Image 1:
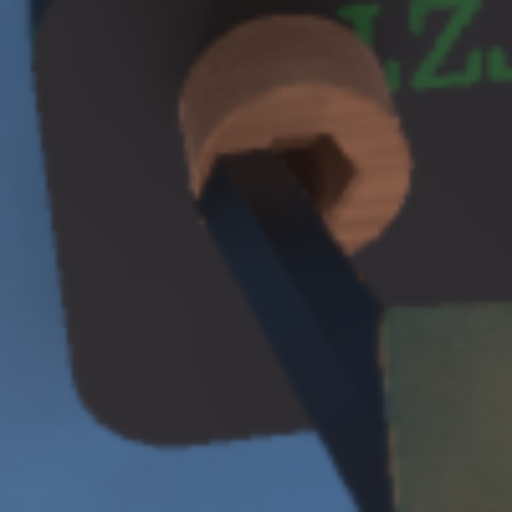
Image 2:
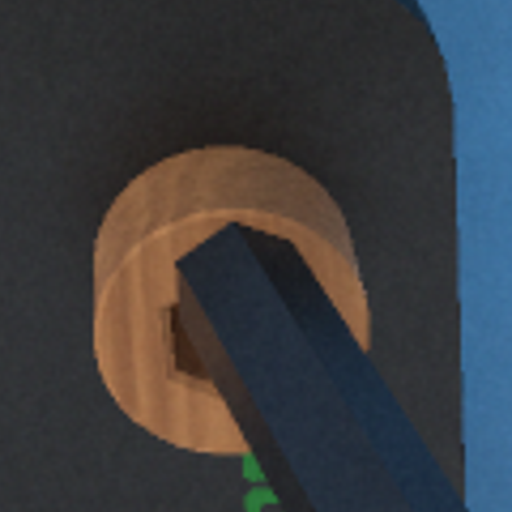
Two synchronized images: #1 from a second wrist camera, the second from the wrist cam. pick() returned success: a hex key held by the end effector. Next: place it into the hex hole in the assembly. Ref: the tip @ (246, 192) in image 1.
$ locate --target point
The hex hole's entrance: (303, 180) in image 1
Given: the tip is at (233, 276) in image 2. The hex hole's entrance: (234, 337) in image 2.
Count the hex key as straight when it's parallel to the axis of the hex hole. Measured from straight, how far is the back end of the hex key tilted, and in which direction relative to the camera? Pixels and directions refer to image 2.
7°, away from the camera
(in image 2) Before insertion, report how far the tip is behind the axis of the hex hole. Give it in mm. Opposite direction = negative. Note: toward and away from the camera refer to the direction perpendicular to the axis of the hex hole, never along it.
-5
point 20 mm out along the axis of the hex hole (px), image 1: (340, 318)
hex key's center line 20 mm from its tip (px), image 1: (300, 281)
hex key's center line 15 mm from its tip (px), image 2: (298, 384)
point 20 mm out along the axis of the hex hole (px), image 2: (250, 469)
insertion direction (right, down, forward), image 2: [-0.21, -0.45, 0.87]
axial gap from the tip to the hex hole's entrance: 1 mm
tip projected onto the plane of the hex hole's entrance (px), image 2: (232, 270)
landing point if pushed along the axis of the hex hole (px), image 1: (245, 184)
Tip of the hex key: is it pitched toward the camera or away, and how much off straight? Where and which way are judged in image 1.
Away, 12°
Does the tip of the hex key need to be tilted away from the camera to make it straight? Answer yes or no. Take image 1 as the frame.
no
